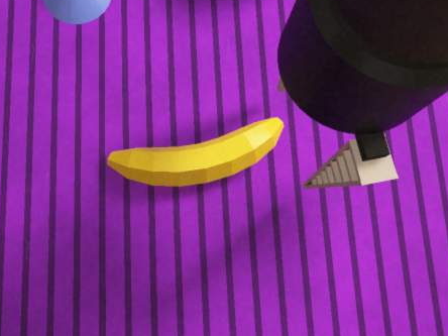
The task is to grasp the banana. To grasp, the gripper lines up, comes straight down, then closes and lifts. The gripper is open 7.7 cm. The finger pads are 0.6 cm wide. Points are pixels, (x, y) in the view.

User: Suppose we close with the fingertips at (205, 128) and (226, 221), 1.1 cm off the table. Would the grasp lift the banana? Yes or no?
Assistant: Yes
